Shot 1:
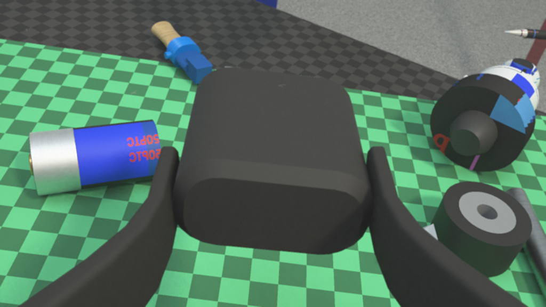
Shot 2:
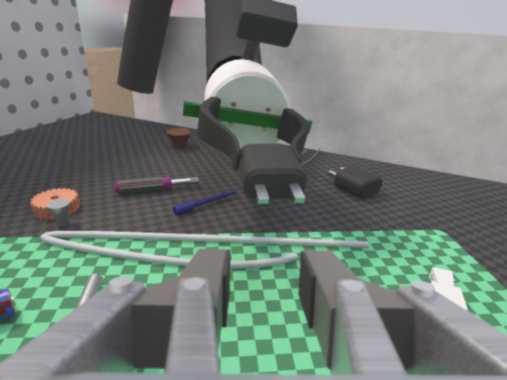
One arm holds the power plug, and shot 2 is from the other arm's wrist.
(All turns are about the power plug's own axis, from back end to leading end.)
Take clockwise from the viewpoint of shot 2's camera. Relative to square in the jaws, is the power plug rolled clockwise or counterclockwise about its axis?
Counterclockwise
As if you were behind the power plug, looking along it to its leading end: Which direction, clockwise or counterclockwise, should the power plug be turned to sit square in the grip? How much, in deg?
8 deg counterclockwise
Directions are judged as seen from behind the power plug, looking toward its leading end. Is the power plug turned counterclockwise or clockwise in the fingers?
Clockwise
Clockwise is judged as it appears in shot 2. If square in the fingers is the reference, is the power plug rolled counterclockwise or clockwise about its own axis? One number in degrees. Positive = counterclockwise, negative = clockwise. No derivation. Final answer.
+8
